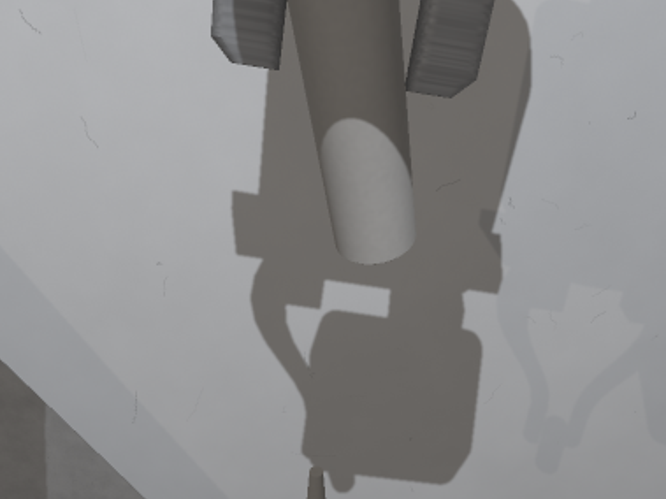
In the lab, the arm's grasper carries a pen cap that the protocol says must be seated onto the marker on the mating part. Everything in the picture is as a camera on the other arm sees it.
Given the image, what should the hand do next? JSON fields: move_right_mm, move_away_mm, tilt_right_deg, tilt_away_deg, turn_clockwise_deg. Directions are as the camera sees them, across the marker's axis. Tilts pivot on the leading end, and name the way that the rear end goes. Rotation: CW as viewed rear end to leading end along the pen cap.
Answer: {"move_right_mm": -6.8, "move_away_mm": -11.5, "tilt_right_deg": 10, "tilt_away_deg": 10, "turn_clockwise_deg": 0}
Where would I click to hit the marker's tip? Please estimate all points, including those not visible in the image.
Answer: (316, 471)
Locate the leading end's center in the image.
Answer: (375, 238)
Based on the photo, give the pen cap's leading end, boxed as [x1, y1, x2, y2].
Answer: [335, 213, 416, 265]
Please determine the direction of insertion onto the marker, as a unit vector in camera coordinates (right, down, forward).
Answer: [0.00, 0.77, 0.64]
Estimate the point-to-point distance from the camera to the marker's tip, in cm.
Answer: 9.2 cm
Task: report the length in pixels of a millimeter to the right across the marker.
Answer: 7.0
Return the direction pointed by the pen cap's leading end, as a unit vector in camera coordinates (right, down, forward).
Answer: [0.18, 0.63, 0.75]
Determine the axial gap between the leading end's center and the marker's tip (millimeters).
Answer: 31.1
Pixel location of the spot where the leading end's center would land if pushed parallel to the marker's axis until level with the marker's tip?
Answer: (363, 417)
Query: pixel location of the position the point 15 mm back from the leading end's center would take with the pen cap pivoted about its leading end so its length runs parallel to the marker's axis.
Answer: (383, 116)
